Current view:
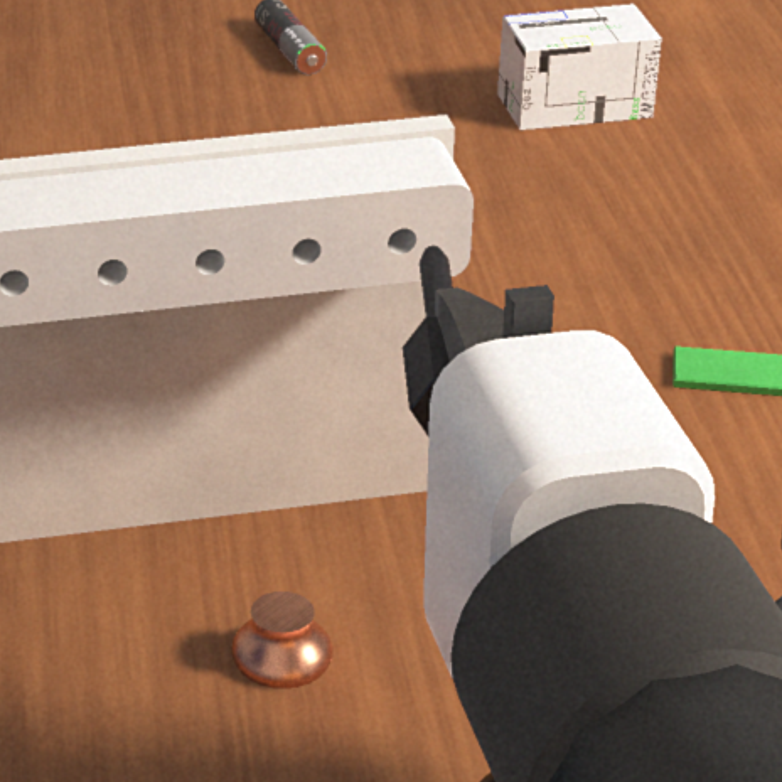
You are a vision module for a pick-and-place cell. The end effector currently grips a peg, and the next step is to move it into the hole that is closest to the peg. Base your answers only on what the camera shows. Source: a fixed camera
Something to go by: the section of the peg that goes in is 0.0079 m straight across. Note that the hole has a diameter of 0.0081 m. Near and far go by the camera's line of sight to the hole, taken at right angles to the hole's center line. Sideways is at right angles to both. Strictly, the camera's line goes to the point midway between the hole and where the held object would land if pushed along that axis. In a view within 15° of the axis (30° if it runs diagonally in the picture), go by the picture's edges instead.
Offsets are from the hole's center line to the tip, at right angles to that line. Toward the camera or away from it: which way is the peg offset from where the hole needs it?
Toward

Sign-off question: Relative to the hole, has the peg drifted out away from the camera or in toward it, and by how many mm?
In toward the camera, 6.2 mm

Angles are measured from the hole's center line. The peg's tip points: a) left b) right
b

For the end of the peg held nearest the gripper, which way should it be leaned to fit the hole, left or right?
right

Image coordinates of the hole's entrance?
(402, 241)

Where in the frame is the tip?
(432, 253)

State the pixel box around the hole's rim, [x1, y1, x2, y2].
[388, 228, 416, 254]

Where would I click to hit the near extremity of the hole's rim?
(396, 230)

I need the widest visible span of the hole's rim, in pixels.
30 px

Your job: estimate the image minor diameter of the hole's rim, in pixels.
24 px

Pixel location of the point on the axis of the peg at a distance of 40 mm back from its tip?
(445, 343)

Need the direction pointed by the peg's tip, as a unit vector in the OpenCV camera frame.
[0.03, -0.60, 0.80]

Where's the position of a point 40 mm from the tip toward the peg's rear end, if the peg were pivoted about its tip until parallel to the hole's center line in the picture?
(475, 333)

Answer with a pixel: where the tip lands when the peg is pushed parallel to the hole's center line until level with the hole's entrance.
(412, 214)

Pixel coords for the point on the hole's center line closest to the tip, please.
(422, 280)

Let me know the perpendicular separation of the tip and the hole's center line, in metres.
0.0084 m
